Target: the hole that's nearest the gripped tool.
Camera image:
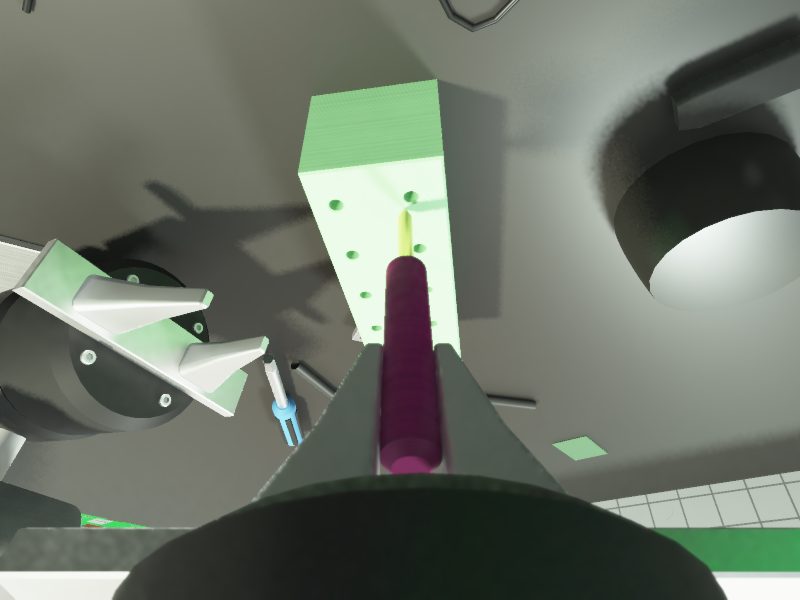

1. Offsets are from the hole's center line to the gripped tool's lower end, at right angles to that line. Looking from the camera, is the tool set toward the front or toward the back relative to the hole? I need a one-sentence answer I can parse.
It is set toward the back.
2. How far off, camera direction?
4 mm too far from the camera.
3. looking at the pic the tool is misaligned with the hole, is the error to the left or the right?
to the left
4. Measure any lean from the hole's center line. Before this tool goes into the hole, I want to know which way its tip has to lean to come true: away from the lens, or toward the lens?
Toward the lens
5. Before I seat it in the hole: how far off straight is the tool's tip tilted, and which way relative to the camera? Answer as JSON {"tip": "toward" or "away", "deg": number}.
{"tip": "away", "deg": 17.7}
